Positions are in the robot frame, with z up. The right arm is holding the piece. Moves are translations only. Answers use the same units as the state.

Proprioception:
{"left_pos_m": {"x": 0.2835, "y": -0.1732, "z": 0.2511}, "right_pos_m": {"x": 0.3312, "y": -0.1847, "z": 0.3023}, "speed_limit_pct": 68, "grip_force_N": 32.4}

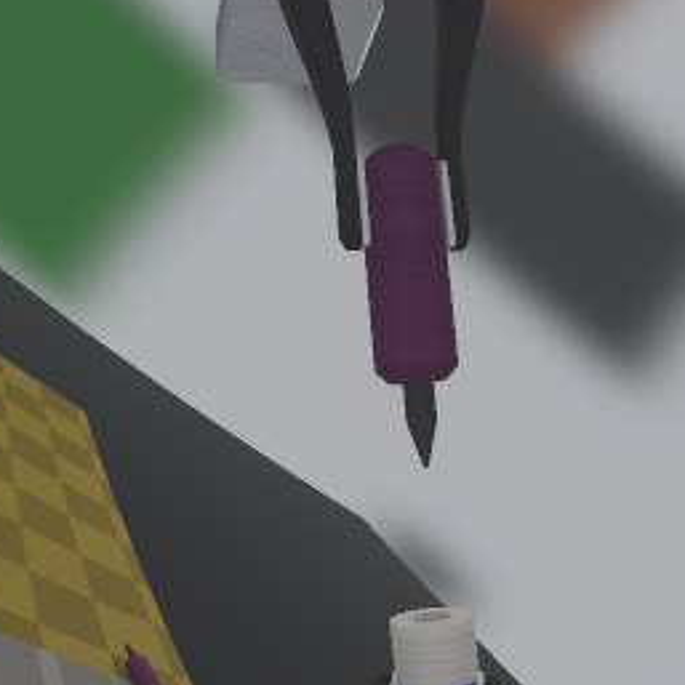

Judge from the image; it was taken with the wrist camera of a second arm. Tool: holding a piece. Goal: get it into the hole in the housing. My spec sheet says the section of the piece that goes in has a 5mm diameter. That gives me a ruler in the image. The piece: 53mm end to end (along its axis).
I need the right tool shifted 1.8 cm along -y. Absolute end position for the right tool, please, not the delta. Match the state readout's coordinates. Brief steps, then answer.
Now at {"x": 0.3312, "y": -0.1847, "z": 0.3023}
Move by {"x": 0.0000, "y": -0.0180, "z": 0.0000}
x: 0.3312 + 0.0000 = 0.3312
y: -0.1847 - 0.0180 = -0.2027
z: 0.3023 + 0.0000 = 0.3023
Answer: {"x": 0.3312, "y": -0.2027, "z": 0.3023}

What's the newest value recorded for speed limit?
68%
